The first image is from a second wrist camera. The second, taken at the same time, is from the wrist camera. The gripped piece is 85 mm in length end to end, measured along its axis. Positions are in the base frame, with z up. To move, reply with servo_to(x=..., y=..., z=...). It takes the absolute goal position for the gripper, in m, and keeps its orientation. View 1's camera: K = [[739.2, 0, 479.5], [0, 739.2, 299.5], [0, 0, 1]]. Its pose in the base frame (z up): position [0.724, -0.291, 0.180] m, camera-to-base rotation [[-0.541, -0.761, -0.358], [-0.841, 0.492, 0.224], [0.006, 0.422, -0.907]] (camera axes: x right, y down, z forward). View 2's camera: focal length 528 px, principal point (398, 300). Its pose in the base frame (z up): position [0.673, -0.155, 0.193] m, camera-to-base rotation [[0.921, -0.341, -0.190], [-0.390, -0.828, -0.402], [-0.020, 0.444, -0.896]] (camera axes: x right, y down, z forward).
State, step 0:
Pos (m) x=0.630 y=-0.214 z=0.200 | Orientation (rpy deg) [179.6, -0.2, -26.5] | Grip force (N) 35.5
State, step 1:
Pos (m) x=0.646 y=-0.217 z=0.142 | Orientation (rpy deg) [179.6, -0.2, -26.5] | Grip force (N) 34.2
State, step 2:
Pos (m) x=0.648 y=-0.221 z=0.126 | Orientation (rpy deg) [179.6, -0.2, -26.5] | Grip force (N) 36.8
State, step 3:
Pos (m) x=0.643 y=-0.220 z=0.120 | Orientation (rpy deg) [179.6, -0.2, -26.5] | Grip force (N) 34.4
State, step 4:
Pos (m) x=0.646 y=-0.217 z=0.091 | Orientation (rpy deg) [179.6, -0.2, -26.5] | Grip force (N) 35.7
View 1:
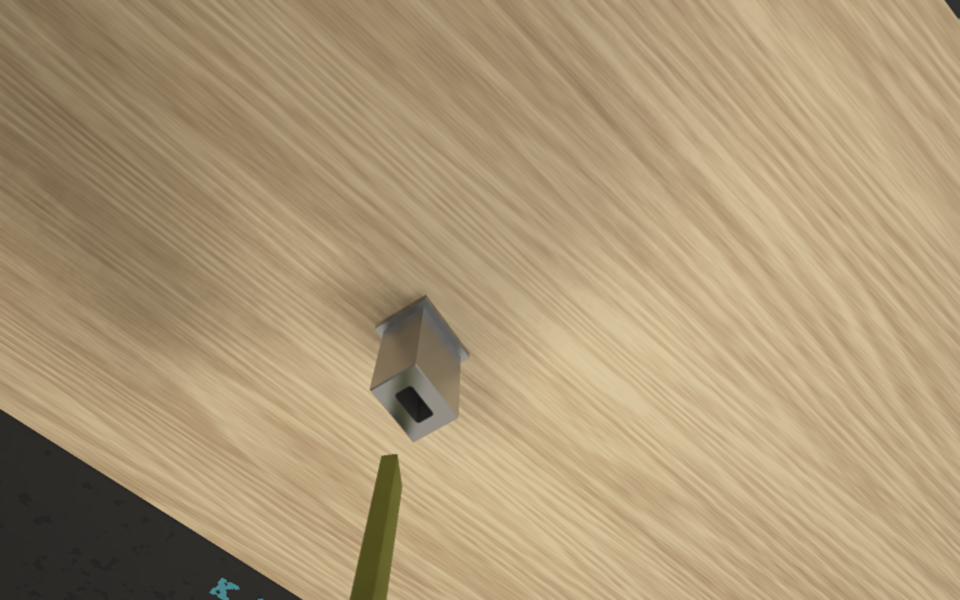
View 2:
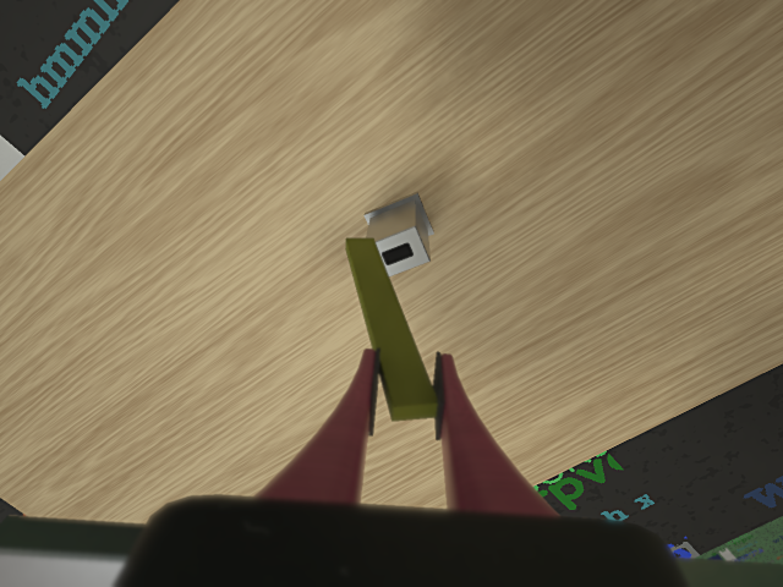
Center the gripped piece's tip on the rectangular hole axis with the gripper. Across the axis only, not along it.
servo_to(x=0.655, y=-0.229, z=0.091)
